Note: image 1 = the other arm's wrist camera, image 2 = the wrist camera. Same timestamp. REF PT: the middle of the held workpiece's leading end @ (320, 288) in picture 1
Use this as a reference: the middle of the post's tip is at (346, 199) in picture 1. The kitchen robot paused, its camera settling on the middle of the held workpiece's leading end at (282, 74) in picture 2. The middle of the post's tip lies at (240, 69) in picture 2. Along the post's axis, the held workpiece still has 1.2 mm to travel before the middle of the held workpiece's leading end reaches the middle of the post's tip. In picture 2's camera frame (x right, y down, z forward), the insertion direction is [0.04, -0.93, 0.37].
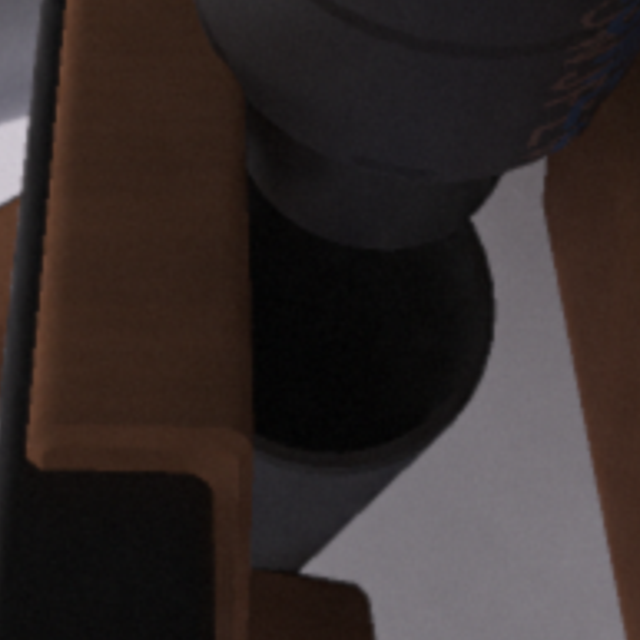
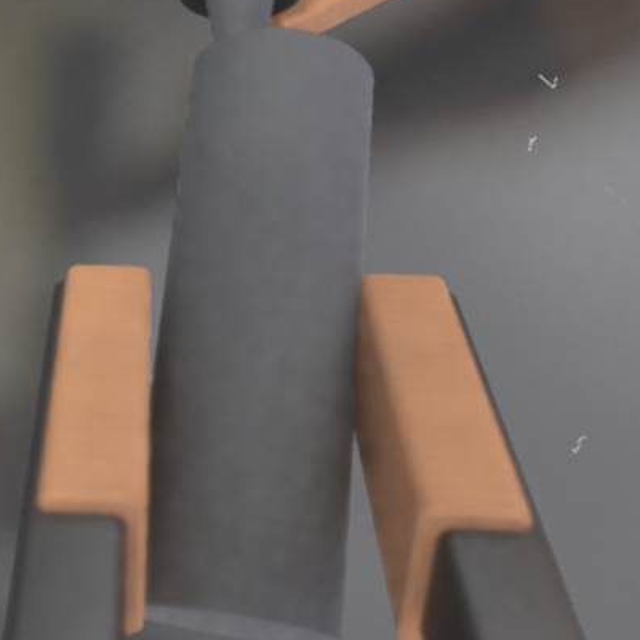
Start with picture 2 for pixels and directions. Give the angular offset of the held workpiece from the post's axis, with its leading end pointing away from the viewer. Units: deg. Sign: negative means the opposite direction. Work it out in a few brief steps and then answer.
If it were straight, the held workpiece would be seen about 64° from end-on
It's seen about 59° from end-on
Its tail end leans 64 - 59 = 5° toward the viewer, so its leading end points away from the viewer
=> 5

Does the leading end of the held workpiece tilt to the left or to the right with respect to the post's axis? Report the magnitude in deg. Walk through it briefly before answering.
Leading end at (282, 74)
50 mm back along its center line: (233, 596)
If it were straight, that would be at (292, 606)
The difference has a component of 59.6 px to the left
At about 12.13 px/mm, that's 59.6 / 12.13 = 4.9 mm
Its tail end leans asin(4.9 / 50) = 6° that way, so its leading end points to the right
=> Right, 6°

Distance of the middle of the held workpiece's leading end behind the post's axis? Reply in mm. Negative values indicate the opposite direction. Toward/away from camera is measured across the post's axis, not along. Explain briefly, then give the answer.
Picture 2: leading end at (282, 74), post at (240, 69)
Picture 1: leading end at (320, 288), post at (346, 199)
Let g be the gap along the axis, d the offset away from picture 2's camera, and s the offset to the right in picture 2
s ≈ 4.2 mm
In picture 2 it looks 0.5 mm out along the axis: 0.9 g + 0.44 d - 0.01 s = 0.5
In picture 1 it looks 0.1 mm across the axis (right is positive): 0.95 d + 0.32 s = 0.1
Solving: g = 1.2 mm, d = -1.3 mm
=> -1.3

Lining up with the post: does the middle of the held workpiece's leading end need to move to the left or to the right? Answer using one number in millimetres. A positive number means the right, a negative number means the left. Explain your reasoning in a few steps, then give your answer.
Leading end at (282, 74), post at (240, 69)
Gap along the axis ≈ 1.2 mm
Pushed straight on, it lands at (282, 63)
Its miss has a component of 42.1 px to the right
Scale that way ≈ 9.97 px/mm
Offset = 42.1 / 9.97 = 4.2 mm
=> -4.2
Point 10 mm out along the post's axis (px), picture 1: (321, 277)
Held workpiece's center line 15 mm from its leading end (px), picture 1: (264, 368)
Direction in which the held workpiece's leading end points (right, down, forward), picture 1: [0.14, -0.49, -0.86]
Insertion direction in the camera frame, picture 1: [0.06, -0.58, -0.81]
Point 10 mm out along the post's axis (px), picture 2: (240, 160)
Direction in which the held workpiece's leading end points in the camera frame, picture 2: [0.15, -0.89, 0.43]
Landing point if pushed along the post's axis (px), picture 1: (323, 279)

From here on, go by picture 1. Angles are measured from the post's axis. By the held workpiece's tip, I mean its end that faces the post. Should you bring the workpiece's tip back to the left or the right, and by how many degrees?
The left, 6°
